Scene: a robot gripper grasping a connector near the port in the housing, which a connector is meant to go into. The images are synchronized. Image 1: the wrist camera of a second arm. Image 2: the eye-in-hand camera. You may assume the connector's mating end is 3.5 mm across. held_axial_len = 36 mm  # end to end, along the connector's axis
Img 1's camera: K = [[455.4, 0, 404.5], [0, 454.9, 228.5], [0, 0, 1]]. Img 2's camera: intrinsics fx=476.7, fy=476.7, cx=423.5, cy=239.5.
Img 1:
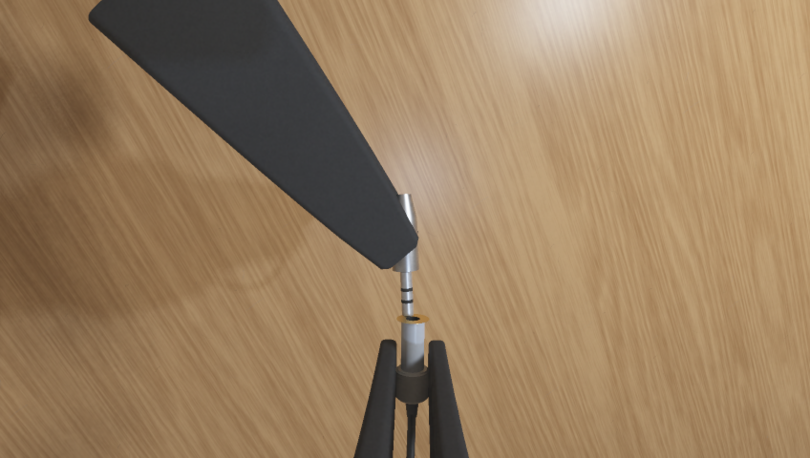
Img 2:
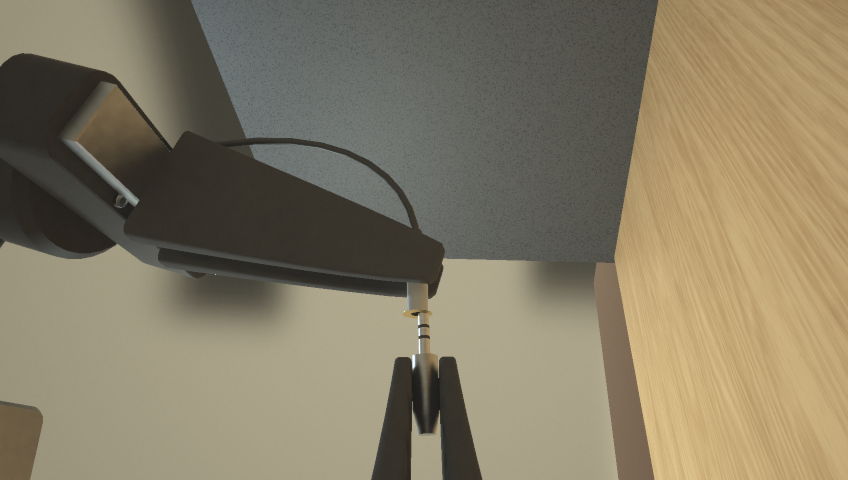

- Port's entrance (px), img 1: (412, 318)
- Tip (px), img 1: (408, 316)
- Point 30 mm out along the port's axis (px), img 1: (413, 216)
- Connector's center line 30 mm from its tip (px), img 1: (403, 215)
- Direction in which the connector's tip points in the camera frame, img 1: [0.05, 1.00, 0.09]
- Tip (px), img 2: (423, 313)
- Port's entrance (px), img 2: (417, 313)
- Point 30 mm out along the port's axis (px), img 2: (417, 412)
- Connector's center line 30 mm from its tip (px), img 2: (426, 411)
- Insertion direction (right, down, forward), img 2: [-0.01, -0.90, 0.44]
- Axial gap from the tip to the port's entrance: 0.2 mm
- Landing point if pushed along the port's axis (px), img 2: (423, 312)
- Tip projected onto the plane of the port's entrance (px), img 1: (408, 316)
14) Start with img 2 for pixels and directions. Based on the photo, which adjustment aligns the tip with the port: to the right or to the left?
Left
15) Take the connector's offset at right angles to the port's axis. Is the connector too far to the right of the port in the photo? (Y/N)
Y
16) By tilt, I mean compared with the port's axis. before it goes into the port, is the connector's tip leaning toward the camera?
no
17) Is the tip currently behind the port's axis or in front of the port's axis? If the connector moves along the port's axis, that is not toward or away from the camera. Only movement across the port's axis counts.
In front
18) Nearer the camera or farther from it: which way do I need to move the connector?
Farther from it.
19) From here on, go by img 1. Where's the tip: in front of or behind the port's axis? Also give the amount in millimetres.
Behind, 1.9 mm
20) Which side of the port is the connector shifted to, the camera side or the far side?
The far side, 1.9 mm.
